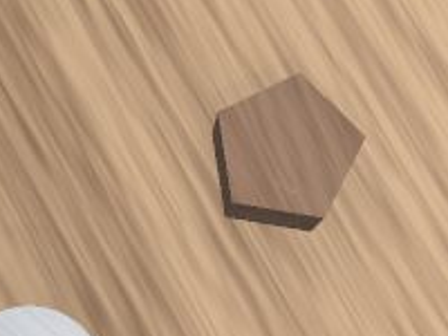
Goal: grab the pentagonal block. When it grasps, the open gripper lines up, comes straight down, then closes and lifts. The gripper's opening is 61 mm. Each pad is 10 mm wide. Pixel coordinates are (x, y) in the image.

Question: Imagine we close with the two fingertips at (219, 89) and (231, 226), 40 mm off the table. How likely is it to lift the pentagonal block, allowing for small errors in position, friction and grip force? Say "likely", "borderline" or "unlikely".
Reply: likely
